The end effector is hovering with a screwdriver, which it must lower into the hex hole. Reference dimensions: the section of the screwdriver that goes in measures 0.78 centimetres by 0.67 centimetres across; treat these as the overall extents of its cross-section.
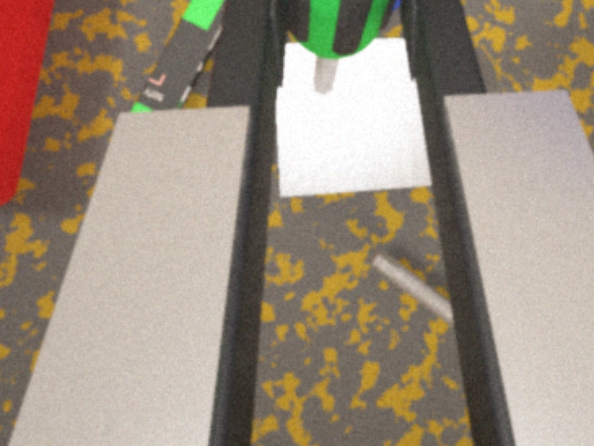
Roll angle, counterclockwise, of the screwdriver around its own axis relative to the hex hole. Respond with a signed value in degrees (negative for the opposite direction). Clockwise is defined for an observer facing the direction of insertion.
0
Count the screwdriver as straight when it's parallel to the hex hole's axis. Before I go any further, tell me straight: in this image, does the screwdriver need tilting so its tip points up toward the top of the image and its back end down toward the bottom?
Yes
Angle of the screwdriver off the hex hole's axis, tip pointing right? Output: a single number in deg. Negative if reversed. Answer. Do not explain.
-3
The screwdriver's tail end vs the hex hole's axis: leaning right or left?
Right
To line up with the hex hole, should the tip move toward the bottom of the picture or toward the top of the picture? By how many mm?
0.0 mm
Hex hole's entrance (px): (323, 85)
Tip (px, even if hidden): (323, 85)
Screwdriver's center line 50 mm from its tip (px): (330, 39)
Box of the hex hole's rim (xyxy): [312, 74, 333, 96]
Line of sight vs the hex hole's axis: 1°
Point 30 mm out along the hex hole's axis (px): (322, 86)
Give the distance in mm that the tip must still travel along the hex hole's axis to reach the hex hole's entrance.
Hard to tell from nearly end-on: about 0 to 16 mm. A look from the side would help.
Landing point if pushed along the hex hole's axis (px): (323, 85)
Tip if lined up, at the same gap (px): (323, 85)
